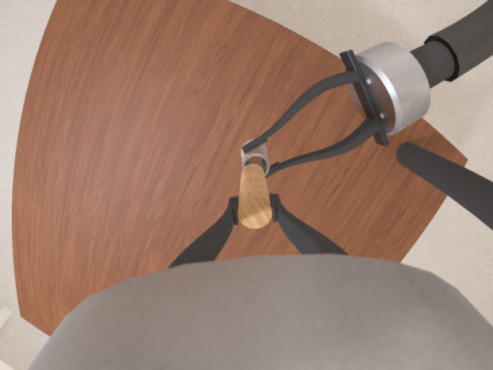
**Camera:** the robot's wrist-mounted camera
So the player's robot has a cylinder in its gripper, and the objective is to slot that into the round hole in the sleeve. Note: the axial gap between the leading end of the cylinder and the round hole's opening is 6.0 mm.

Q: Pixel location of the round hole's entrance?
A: [255, 166]

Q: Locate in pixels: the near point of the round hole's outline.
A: [254, 156]

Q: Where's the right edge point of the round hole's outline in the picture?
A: [267, 165]

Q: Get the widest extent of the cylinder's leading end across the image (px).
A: 23

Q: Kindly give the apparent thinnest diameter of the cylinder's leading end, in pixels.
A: 22

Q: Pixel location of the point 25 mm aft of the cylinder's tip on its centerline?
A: [253, 183]

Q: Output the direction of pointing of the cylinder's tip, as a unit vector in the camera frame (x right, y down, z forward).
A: [0.00, -0.29, 0.96]

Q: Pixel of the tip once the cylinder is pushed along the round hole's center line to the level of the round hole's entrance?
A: [252, 172]

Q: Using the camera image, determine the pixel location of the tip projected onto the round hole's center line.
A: [256, 169]

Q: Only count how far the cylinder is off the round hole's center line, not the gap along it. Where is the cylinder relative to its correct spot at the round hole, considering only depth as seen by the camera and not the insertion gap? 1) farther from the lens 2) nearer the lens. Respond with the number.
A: 1

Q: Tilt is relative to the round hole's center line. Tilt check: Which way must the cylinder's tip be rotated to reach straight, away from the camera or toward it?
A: The tip must be rotated 6.4° toward the camera.

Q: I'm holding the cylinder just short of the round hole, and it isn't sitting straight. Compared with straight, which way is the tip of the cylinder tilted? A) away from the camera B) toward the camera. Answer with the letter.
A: A

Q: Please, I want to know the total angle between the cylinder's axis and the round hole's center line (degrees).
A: 6.4
